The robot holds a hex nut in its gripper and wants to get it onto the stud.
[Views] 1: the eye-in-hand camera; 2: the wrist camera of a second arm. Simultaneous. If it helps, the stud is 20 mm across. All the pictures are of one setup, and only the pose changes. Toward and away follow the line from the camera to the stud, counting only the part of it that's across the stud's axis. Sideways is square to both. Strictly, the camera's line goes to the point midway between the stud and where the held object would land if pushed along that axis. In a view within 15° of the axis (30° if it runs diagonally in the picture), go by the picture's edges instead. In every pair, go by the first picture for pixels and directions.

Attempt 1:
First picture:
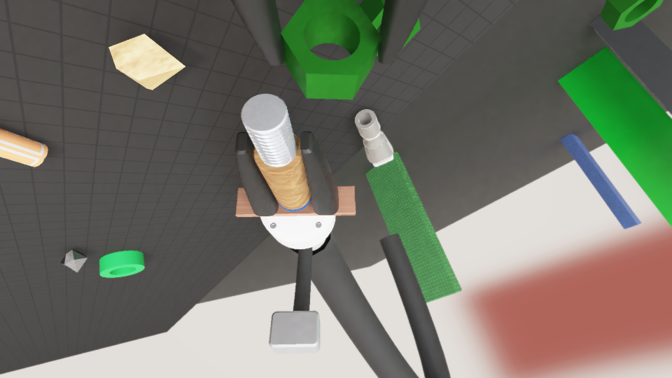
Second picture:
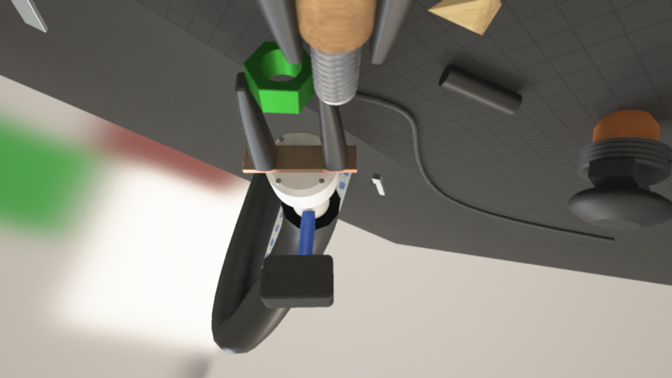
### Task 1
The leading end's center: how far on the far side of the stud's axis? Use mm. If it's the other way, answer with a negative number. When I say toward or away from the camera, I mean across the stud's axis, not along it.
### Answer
13
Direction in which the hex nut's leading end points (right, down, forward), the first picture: [-0.08, 0.24, 0.97]

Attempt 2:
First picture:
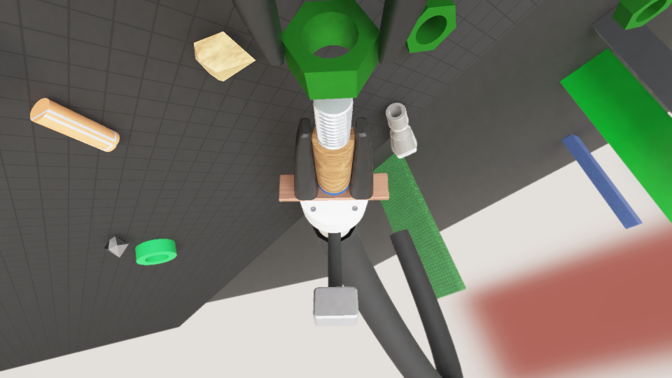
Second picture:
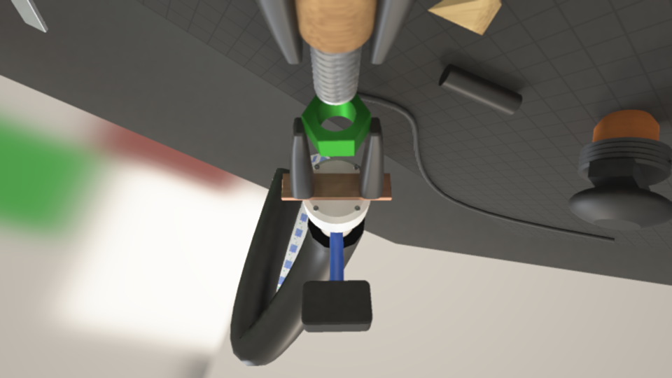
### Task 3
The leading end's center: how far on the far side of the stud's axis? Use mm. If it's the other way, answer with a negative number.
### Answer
0
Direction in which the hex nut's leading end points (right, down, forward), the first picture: [0.05, 0.30, 0.95]

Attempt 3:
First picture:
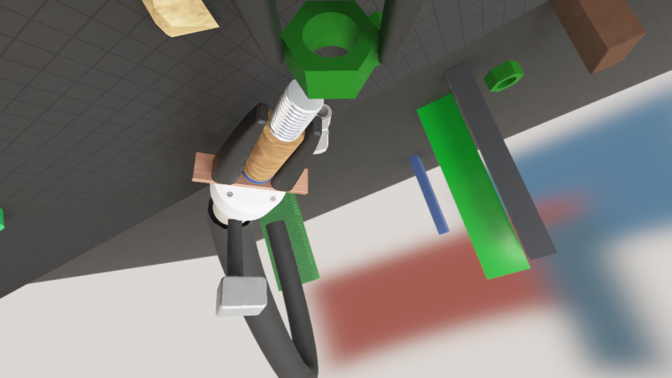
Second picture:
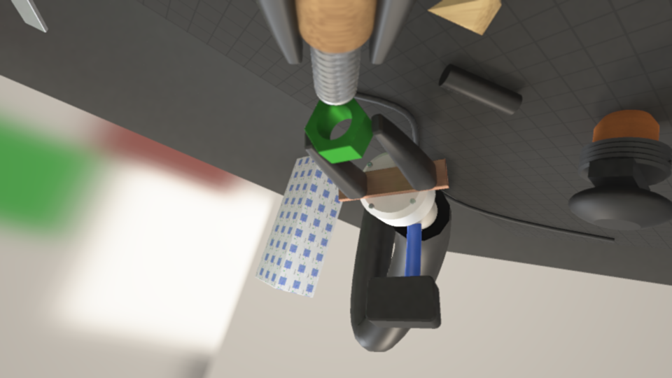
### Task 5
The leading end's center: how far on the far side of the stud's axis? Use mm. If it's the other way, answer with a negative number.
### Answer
-2
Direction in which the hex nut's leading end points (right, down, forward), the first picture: [0.00, 0.32, 0.95]

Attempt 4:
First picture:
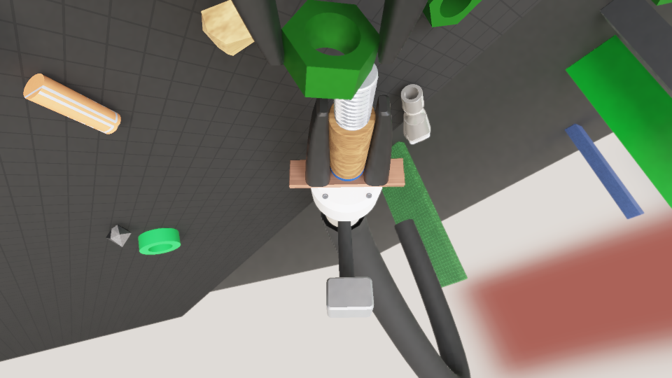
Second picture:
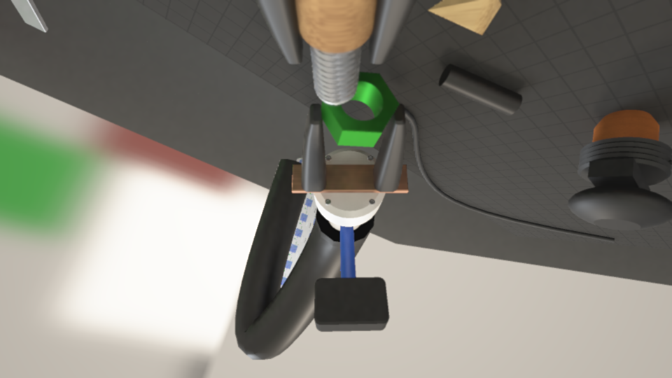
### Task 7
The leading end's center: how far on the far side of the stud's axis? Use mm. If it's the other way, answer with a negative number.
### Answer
-3
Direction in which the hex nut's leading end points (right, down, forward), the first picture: [-0.13, 0.36, 0.92]

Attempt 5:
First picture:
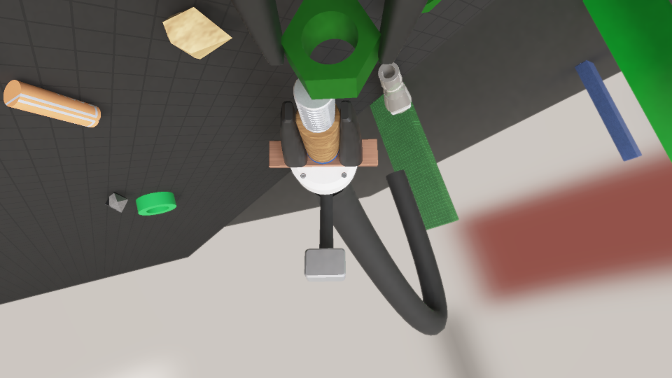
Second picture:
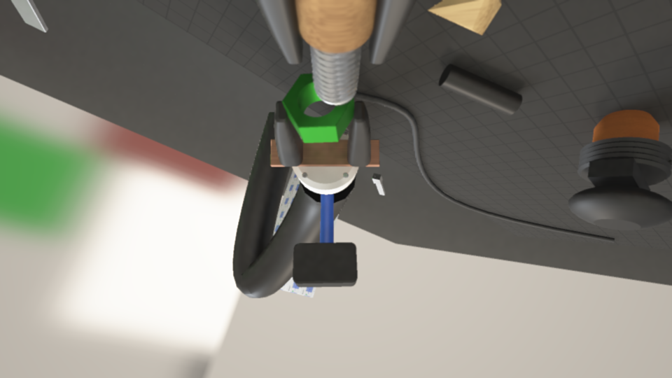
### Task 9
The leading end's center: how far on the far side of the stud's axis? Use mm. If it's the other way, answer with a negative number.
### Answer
4
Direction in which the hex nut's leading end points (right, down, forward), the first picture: [0.08, 0.13, 0.99]

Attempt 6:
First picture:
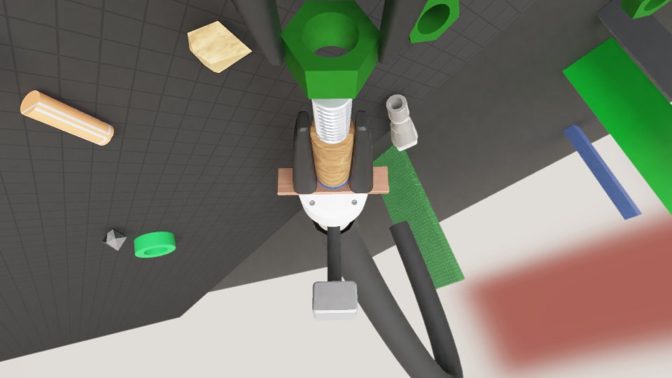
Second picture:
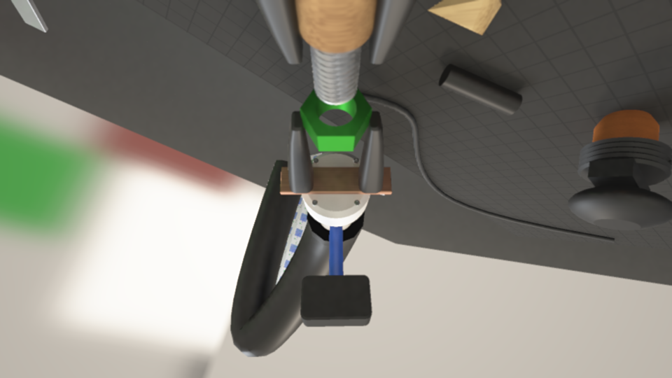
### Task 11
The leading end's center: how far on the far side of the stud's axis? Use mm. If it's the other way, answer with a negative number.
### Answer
0
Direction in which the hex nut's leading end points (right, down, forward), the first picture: [0.00, 0.32, 0.95]
